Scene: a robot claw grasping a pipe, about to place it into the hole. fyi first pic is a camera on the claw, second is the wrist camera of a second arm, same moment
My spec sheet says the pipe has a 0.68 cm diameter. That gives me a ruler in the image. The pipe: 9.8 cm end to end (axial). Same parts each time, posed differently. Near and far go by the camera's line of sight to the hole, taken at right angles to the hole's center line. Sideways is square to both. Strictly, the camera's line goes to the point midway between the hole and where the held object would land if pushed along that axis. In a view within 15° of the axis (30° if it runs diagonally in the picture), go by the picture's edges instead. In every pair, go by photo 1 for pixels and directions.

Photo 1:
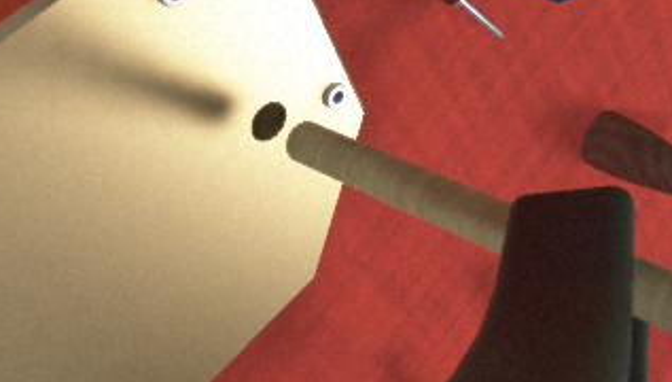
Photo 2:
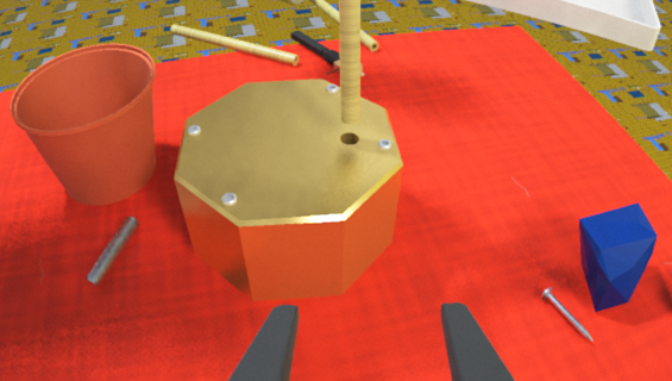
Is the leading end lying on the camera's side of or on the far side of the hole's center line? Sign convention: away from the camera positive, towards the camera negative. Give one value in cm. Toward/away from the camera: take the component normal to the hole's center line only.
0.01
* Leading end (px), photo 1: [304, 141]
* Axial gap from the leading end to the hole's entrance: 0.84 cm

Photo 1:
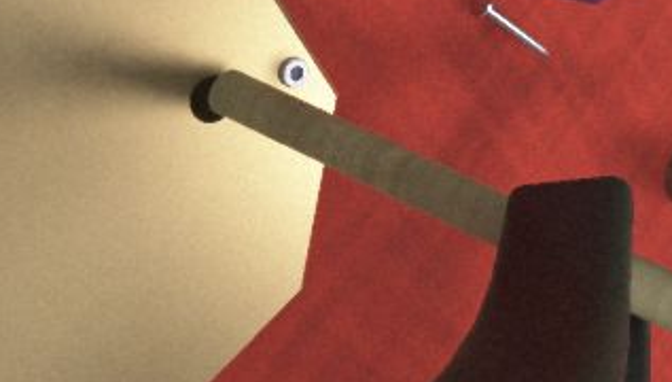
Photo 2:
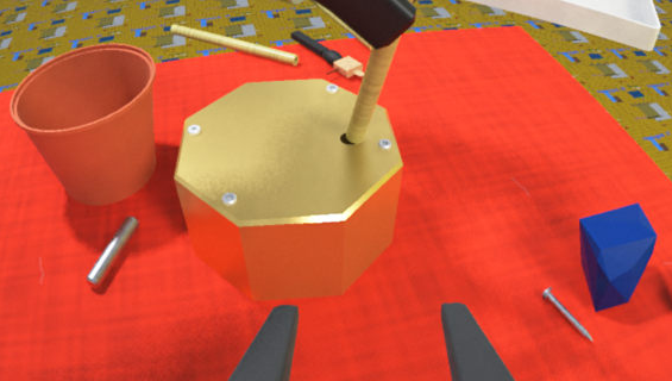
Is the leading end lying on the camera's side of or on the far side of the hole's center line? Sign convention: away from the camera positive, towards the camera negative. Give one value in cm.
0.08
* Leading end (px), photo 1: [227, 91]
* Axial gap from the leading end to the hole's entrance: 0.12 cm
